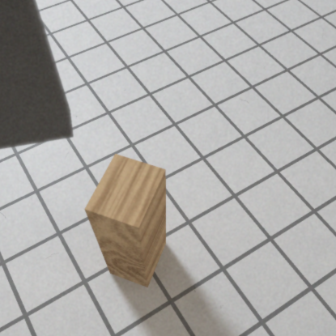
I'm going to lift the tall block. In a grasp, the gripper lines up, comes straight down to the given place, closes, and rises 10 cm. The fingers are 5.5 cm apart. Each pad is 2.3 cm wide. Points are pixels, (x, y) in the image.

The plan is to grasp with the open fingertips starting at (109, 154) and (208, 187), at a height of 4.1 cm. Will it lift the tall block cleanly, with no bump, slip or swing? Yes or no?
No
